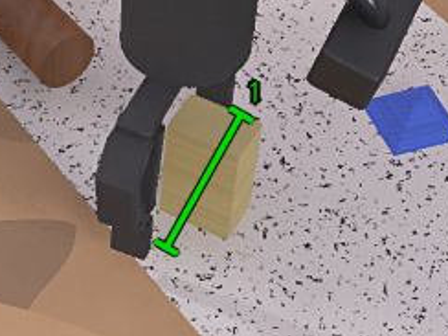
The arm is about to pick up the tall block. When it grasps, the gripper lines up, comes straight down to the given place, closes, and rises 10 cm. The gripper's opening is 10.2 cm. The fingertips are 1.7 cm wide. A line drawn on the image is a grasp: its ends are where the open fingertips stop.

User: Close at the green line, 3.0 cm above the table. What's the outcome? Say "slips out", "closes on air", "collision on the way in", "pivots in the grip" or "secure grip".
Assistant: secure grip
